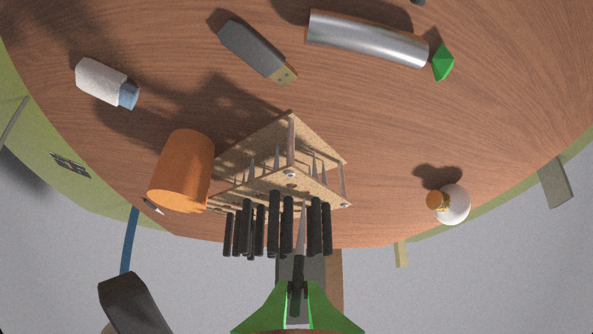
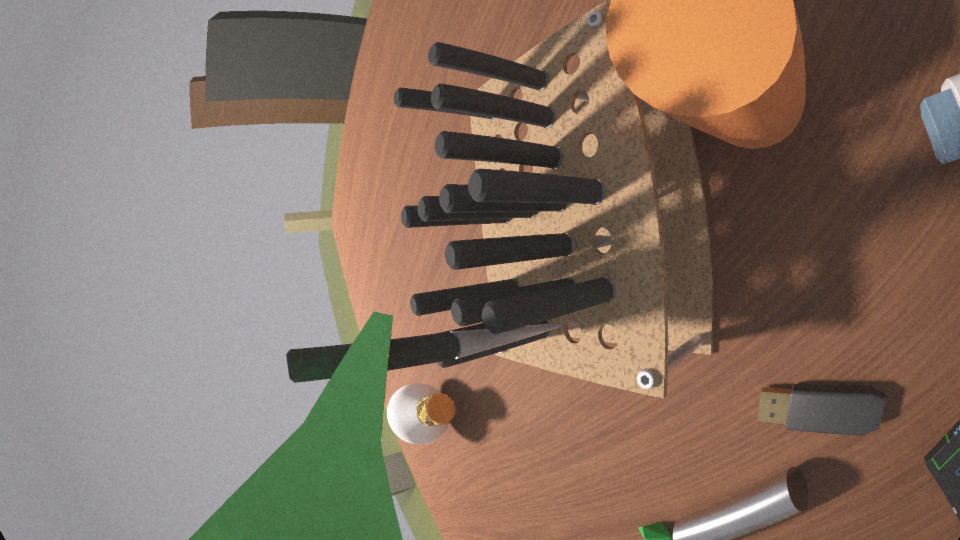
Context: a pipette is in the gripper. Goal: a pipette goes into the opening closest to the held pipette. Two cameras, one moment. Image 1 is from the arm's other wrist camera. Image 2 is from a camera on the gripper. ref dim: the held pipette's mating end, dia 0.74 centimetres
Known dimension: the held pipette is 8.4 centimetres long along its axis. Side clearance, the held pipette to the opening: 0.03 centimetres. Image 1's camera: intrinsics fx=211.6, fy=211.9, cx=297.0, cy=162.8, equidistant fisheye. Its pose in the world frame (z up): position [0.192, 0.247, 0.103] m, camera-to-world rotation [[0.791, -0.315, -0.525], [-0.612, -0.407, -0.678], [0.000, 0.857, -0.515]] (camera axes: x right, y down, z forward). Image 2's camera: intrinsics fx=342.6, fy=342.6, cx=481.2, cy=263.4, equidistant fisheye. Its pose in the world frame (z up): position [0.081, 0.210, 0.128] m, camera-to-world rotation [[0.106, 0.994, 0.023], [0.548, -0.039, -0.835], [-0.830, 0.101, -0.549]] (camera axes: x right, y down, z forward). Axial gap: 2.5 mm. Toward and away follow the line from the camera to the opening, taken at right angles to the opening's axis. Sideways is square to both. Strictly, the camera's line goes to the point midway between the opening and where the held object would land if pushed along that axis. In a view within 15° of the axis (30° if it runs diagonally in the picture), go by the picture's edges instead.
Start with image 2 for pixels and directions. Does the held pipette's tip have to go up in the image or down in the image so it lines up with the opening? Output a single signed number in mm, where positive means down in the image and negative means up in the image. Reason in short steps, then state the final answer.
Tip at [559, 324], opening at [572, 332]
Gap along the axis ≈ 2.5 mm
Pushed straight in, it lands at [564, 323]
Its miss has a component of 11.2 px up in the image
Scale that way ≈ 2.9 px/mm
Offset = 11.2 / 2.9 = 3.9 mm
Final answer: +3.9
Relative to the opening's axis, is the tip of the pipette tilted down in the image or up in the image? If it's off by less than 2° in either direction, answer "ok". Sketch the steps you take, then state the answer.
Tip at [559, 324]
50 mm back along its center line: [424, 349]
If it were straight, that would be at [423, 363]
The difference has a component of 12.3 px up in the image
At about 3.86 px/mm, that's 12.3 / 3.86 = 3.2 mm
Its tail end leans asin(3.2 / 50) = 4° that way, so its tip points down in the image
Final answer: down
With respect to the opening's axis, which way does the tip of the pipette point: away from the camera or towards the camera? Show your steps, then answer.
If it were straight, the pipette would be seen about 46° from end-on
It's seen about 43° from end-on
Its tail end leans 46 - 43 = 3° towards the camera, so its tip points away from the camera
Final answer: away
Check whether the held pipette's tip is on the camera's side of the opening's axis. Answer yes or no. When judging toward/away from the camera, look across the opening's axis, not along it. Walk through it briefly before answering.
Image 2: tip at [559, 324], opening at [572, 332]
Image 1: tip at [304, 198], opening at [304, 192]
Let g be the gap along the axis, d the offset away from image 2's camera, and s the offset downward in image 2
s ≈ -3.8 mm
In image 2 it looks 3.5 mm out along the axis: 0.7 g + 0.72 d + 0.02 s = 3.5
In image 1 it looks -0.2 mm across the axis (right is positive): 0.82 d + 0.58 s = -0.2
Solving: g = 2.6 mm, d = 2.4 mm
Final answer: no
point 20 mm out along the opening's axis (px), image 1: [304, 219]
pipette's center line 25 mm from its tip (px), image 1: [301, 231]
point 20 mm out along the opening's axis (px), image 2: [528, 347]
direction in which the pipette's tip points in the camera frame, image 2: [0.82, -0.02, 0.57]
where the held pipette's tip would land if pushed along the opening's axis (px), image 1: [304, 195]
